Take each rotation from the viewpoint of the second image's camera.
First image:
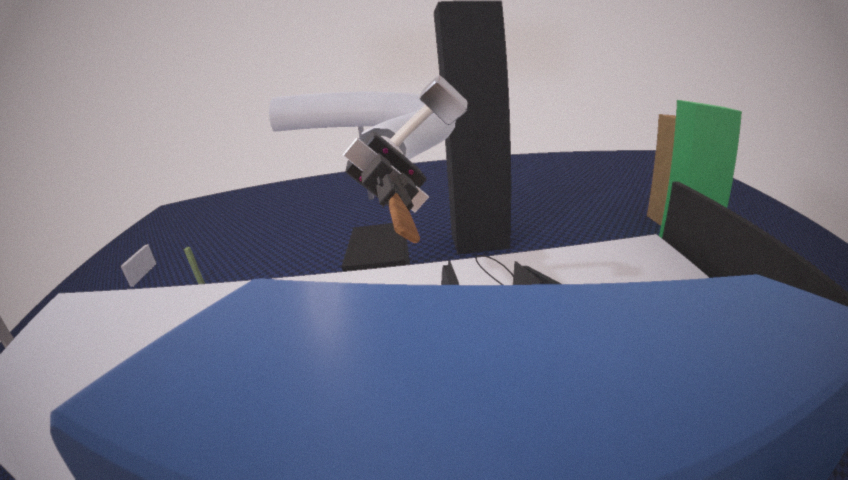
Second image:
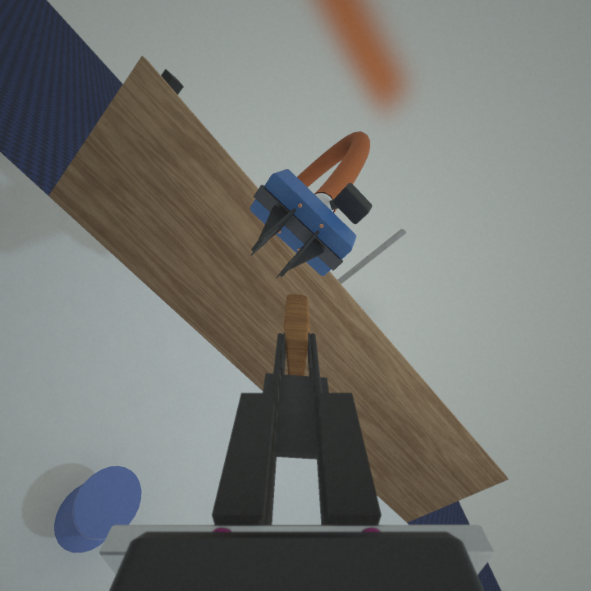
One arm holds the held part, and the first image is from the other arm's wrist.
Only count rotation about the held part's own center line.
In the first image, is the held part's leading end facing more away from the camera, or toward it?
Toward
